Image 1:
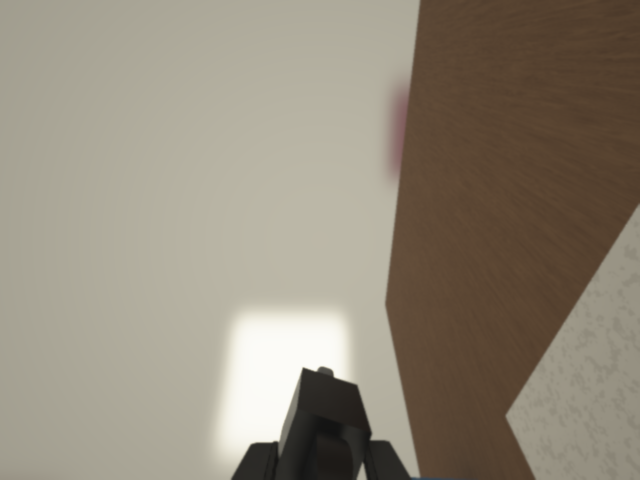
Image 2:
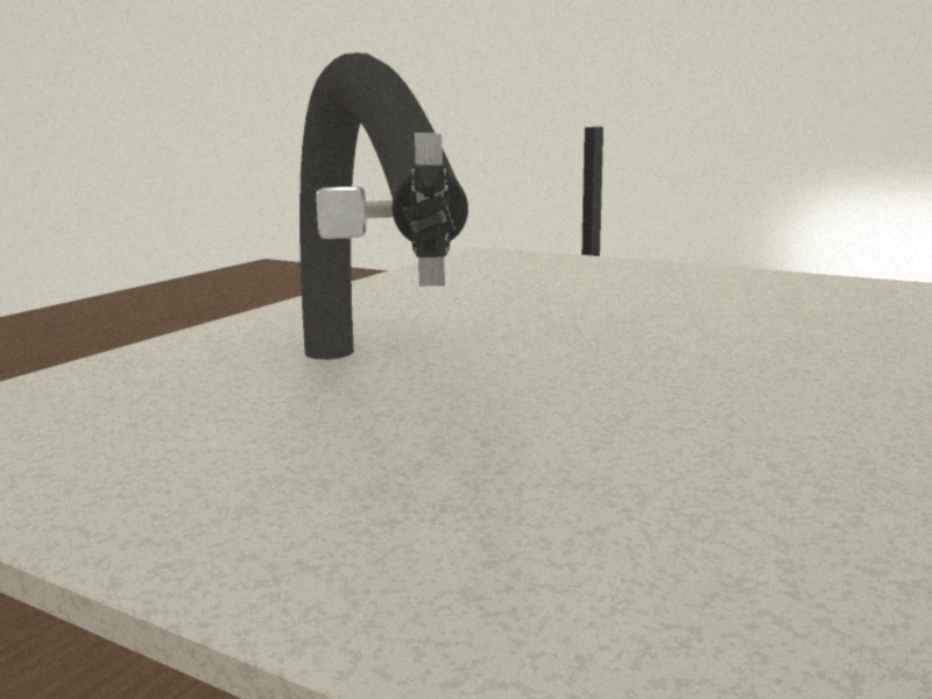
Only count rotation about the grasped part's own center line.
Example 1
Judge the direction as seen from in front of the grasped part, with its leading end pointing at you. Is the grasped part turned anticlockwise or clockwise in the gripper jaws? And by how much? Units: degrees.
19 degrees anticlockwise
